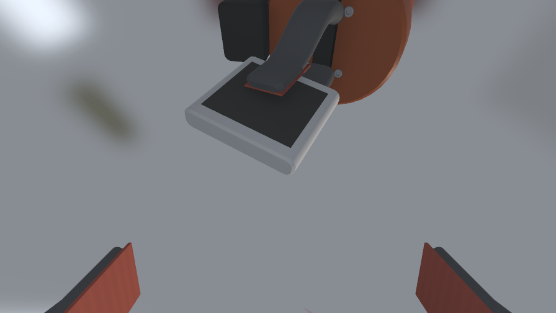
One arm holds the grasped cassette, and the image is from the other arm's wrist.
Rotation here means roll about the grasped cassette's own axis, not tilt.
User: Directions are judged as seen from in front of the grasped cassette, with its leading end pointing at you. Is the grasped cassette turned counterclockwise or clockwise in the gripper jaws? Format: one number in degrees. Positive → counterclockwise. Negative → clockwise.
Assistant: -10
